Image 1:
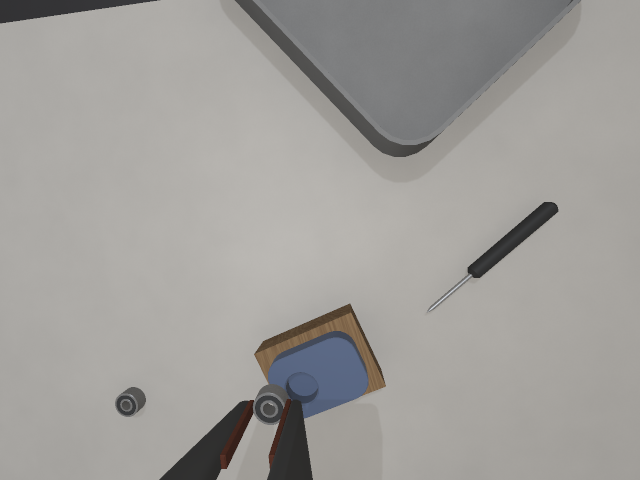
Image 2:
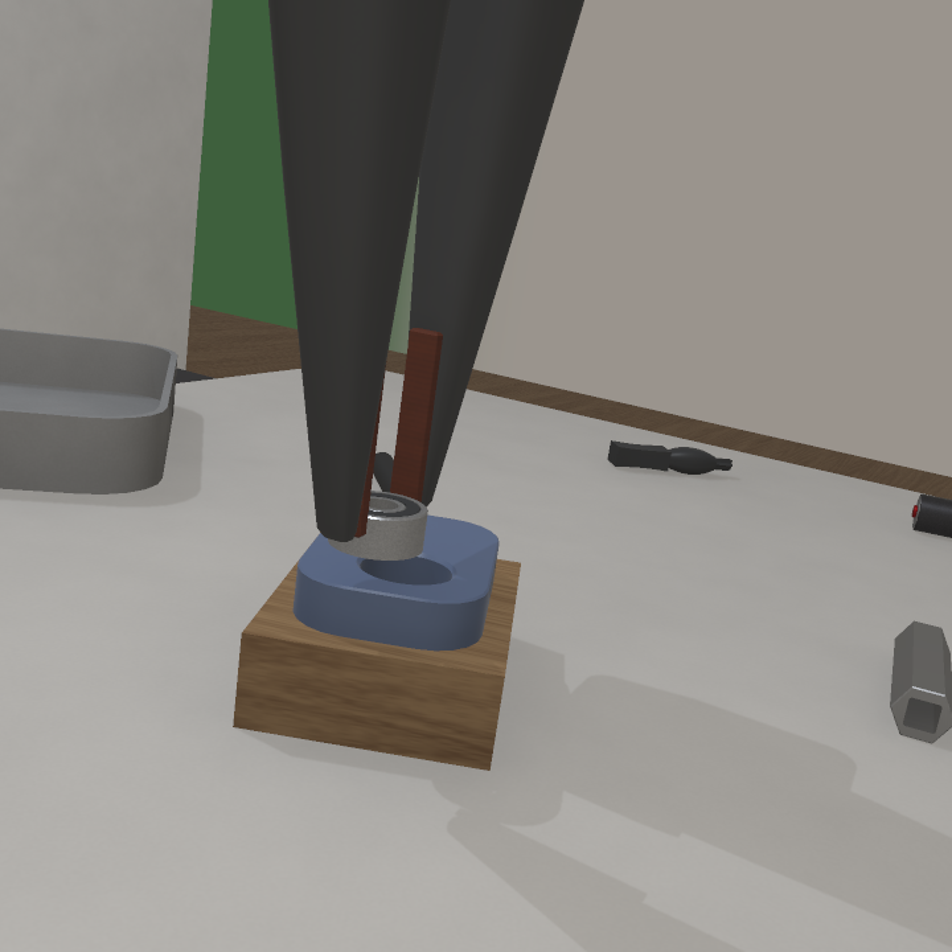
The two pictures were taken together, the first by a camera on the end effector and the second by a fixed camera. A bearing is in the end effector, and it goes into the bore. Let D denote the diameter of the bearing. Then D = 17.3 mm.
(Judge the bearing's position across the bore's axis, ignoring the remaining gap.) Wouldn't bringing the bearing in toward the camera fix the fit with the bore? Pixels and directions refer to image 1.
Yes

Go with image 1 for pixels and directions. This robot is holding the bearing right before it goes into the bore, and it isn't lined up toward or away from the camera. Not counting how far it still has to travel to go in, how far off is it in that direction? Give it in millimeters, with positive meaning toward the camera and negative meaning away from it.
-5.8 mm

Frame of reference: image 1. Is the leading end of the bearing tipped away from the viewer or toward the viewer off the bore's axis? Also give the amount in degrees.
0.0°
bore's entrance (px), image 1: [301, 389]
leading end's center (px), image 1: [273, 399]
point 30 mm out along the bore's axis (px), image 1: [291, 430]
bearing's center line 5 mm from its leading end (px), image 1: [270, 405]
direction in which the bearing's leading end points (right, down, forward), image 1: [0.10, -0.08, 0.99]
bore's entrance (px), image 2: [406, 566]
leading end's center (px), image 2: [375, 543]
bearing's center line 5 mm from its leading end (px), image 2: [378, 517]
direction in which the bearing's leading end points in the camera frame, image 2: [-0.14, 0.96, 0.25]
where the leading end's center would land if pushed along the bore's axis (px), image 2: [370, 585]
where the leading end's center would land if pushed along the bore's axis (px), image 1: [276, 390]
